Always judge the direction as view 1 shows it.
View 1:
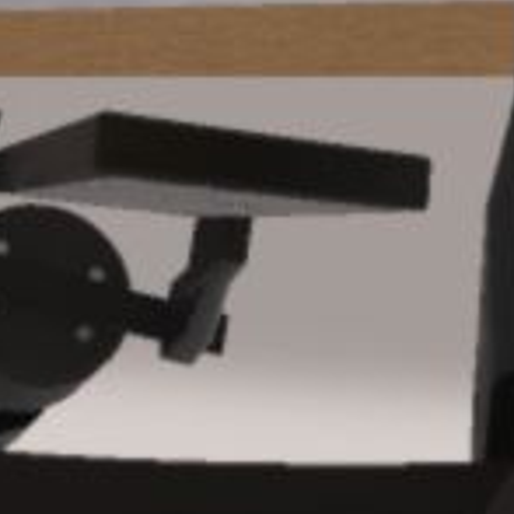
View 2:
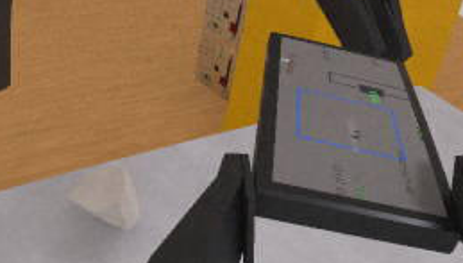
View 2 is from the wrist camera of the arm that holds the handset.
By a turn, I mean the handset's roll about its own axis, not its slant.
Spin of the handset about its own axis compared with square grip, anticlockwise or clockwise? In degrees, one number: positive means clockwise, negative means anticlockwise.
-9
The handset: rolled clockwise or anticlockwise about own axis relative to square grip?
anticlockwise
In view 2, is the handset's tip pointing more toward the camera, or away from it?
away
